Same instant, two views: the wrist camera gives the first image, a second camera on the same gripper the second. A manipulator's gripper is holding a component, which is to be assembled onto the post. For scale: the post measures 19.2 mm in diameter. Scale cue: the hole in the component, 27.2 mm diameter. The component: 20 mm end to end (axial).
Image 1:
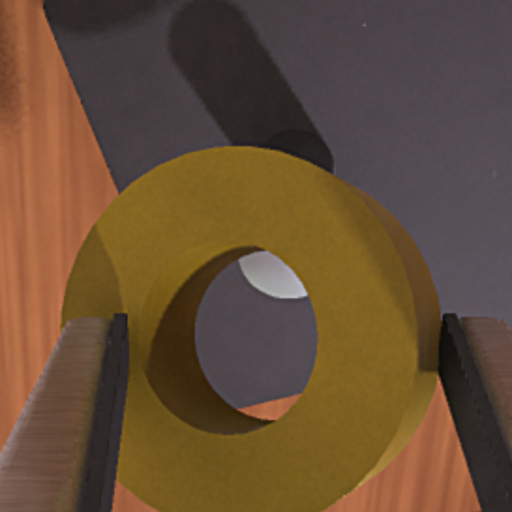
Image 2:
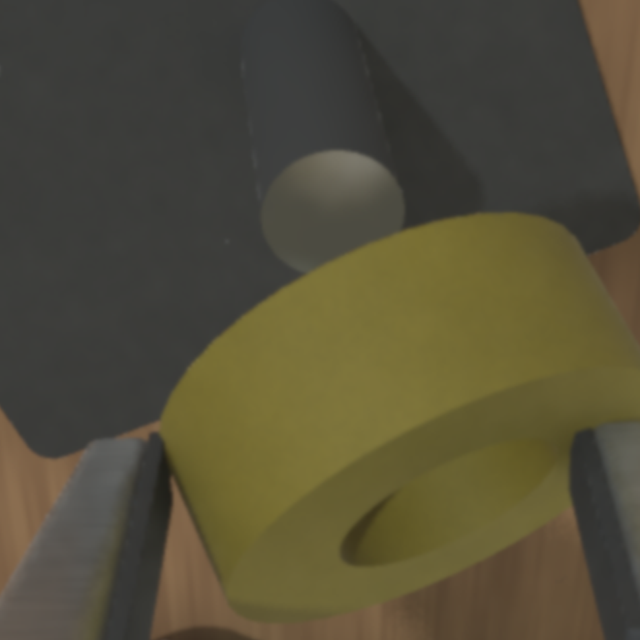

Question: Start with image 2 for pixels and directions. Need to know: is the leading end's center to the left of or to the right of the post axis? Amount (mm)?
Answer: Right, 1 mm
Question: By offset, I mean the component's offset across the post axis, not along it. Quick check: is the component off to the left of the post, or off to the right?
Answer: It's off to the right.
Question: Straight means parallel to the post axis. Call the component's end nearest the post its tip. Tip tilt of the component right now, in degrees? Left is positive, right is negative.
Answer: +14°
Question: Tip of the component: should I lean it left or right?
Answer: Right.
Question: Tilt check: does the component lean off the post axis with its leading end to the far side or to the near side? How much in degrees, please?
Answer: Near side, 29°
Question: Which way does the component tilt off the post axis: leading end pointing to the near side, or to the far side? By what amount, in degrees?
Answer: Near side, 29°
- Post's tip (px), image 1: (287, 253)
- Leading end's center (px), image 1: (272, 334)
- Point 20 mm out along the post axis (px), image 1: (284, 300)
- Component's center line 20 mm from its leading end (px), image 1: (224, 337)
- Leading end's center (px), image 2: (374, 358)
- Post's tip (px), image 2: (333, 215)
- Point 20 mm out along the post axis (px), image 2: (349, 298)
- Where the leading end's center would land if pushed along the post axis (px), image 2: (344, 215)
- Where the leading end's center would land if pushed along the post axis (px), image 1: (280, 252)
